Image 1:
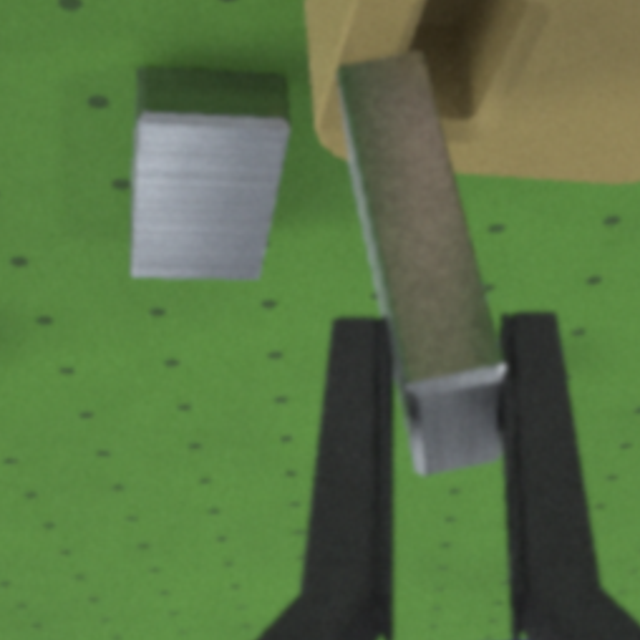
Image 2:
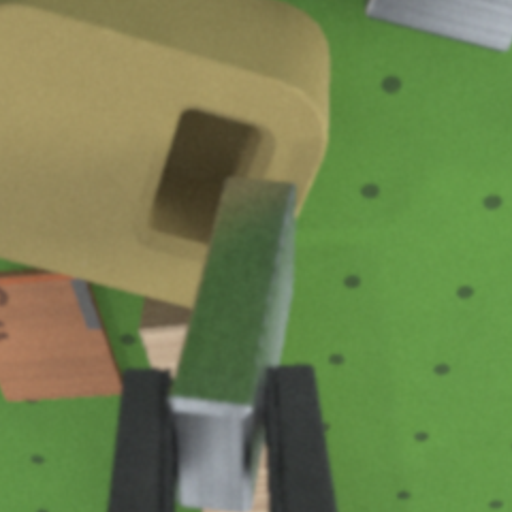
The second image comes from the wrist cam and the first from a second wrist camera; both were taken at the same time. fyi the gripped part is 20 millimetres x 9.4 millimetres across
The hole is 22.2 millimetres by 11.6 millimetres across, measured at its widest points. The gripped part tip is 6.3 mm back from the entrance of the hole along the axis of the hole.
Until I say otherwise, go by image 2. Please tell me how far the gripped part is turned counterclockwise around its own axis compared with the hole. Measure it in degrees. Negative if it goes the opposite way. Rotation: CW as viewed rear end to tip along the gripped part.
+17.2

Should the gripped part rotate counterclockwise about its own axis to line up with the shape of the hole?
no

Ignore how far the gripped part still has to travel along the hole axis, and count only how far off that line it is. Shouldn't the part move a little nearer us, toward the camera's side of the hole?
Yes

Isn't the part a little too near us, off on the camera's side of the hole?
No

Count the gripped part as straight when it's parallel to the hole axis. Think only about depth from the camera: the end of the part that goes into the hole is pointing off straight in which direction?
Toward the camera

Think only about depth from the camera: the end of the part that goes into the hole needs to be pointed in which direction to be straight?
Away from the camera

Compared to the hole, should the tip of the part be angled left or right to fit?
Left.

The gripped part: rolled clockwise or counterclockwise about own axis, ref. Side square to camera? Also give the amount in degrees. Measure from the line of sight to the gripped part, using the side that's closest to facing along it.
8.9 degrees counterclockwise
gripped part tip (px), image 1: (383, 112)
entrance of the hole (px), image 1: (456, 71)
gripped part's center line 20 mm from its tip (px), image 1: (418, 259)
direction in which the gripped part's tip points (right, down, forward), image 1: [-0.20, -0.86, 0.47]
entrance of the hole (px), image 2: (200, 189)
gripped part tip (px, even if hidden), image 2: (261, 233)
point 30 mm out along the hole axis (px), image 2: (179, 341)
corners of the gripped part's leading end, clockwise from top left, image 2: (232, 177), (291, 182), (287, 284), (233, 279)
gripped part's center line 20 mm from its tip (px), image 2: (238, 337)
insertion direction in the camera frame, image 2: [0.09, -0.75, 0.65]
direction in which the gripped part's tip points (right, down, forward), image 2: [0.18, -0.76, 0.62]
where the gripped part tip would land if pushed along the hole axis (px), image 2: (263, 204)
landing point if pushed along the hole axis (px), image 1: (378, 67)

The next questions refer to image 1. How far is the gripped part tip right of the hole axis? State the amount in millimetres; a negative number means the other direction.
-8.7

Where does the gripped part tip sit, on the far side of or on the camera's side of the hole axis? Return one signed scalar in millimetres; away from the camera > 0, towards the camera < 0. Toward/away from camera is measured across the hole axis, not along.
-2.6
